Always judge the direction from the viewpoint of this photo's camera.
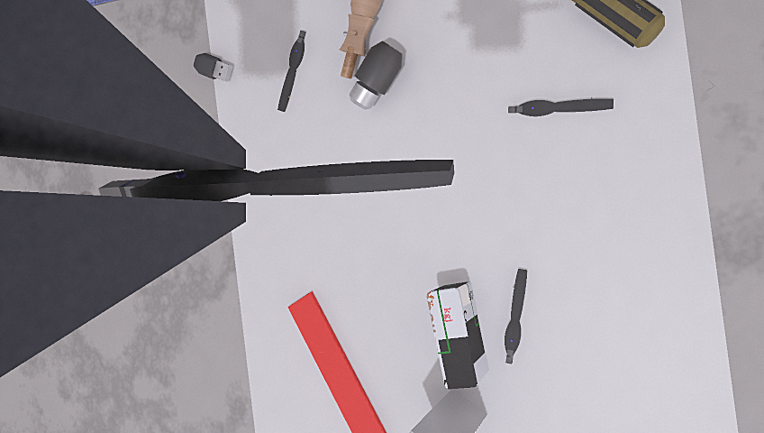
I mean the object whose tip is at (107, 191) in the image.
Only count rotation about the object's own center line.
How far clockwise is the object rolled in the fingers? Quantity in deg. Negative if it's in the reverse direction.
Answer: -22
